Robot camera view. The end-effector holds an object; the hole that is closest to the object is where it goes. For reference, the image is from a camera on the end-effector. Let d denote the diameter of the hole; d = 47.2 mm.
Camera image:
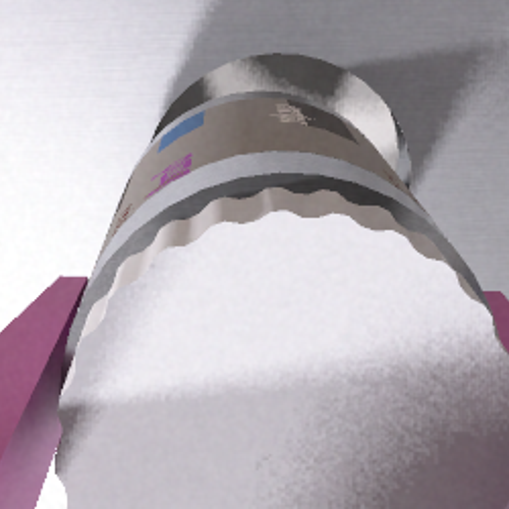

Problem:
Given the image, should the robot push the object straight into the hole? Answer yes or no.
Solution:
No. Swing the object's rear end 6° away from the camera, pivoting on its leading end. Move the object 4 mm right and 2 mm toward the camera. Then slide it straight in.
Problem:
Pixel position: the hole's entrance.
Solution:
(278, 185)
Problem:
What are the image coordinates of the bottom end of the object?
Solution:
(260, 229)
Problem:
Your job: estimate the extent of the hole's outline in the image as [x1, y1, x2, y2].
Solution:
[143, 54, 411, 313]
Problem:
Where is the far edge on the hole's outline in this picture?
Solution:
(293, 312)
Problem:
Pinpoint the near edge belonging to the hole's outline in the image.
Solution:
(262, 54)
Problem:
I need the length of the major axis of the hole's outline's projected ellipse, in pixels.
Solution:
270 px
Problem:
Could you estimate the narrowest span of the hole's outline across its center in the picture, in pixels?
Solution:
258 px
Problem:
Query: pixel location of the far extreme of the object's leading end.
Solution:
(275, 354)
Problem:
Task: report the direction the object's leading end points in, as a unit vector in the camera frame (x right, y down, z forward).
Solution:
[-0.09, -0.06, 0.99]
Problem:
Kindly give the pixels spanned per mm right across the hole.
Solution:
5.7
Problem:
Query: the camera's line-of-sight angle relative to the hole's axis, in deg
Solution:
17°
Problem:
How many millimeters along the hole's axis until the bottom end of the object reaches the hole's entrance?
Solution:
17 mm
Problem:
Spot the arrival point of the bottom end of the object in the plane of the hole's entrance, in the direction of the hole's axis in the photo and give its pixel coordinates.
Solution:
(257, 197)
